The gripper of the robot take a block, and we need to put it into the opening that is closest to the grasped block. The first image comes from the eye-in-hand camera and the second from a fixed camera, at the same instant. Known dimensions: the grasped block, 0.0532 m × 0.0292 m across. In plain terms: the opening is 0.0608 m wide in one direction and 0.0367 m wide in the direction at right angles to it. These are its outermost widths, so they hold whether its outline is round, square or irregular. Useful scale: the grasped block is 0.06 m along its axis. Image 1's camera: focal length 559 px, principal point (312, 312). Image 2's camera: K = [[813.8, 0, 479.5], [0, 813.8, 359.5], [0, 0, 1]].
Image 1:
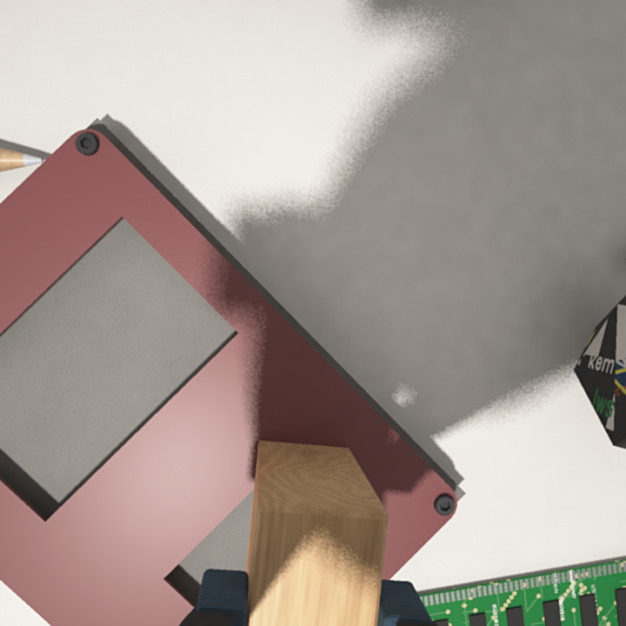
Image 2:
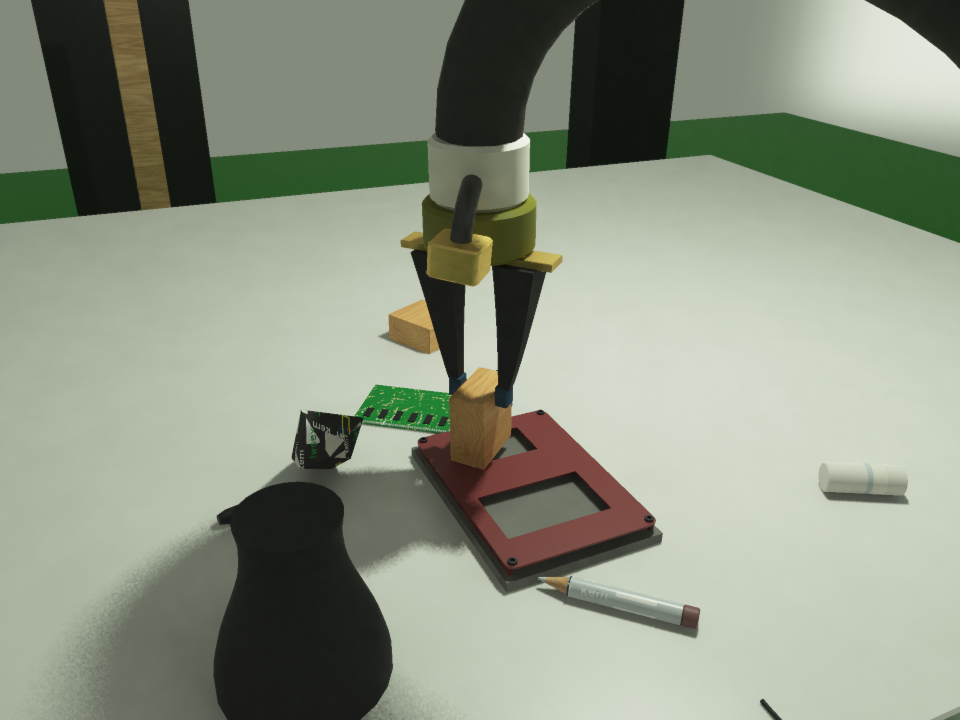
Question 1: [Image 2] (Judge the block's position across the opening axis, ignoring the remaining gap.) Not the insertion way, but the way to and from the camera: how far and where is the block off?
5.7 mm too close to the camera

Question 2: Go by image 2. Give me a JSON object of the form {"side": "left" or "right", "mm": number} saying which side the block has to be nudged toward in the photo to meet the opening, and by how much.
{"side": "right", "mm": 10.4}

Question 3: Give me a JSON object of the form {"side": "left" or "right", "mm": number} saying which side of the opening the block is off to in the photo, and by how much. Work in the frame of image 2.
{"side": "left", "mm": 10.4}

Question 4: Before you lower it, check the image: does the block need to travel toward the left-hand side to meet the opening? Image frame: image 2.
No

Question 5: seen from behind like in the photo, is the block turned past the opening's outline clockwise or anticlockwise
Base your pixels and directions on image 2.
anticlockwise

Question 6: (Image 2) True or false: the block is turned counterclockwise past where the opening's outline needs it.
True
